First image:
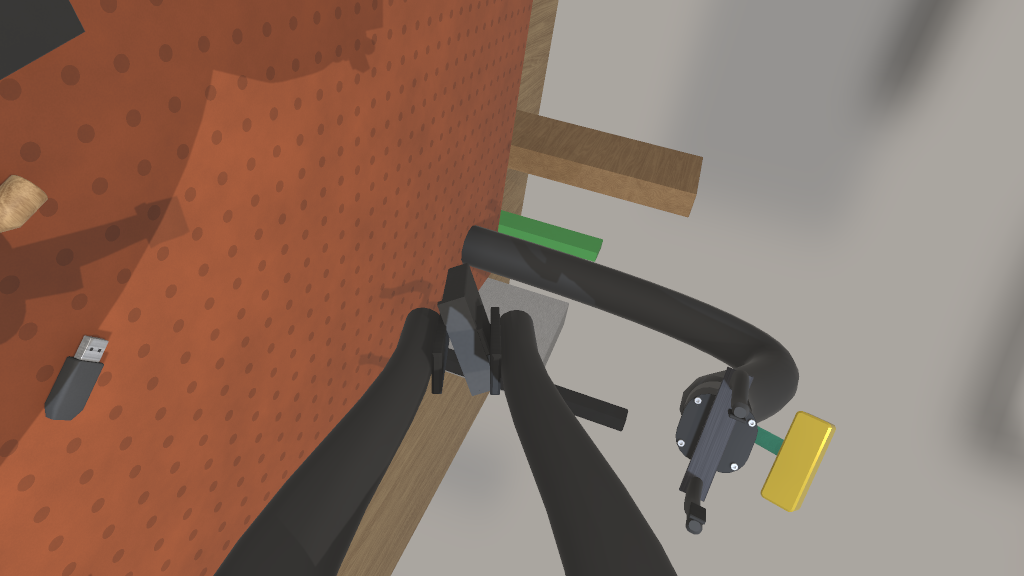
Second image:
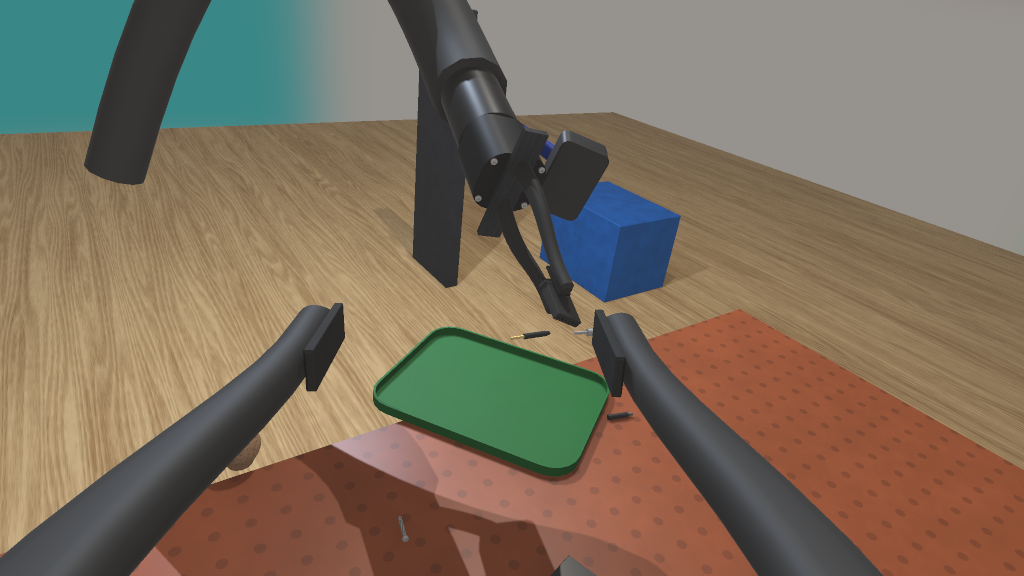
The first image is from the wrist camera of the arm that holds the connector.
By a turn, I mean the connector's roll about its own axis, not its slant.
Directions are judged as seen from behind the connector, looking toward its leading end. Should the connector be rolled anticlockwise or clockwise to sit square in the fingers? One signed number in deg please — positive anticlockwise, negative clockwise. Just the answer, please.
-20
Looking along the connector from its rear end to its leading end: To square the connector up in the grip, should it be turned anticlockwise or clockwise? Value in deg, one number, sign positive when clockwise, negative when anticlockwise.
20
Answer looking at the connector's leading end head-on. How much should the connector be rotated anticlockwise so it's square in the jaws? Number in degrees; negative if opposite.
20
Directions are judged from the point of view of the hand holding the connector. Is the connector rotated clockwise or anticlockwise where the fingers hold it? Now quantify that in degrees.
Anticlockwise, 20 degrees
